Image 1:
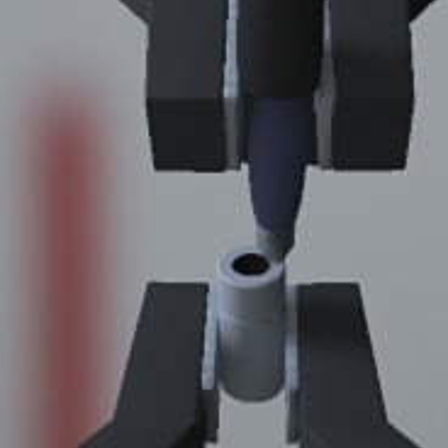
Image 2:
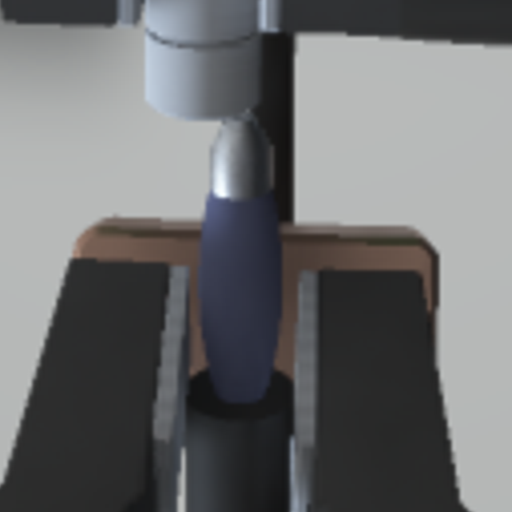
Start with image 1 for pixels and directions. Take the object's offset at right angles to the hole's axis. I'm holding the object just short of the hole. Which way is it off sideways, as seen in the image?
Right.
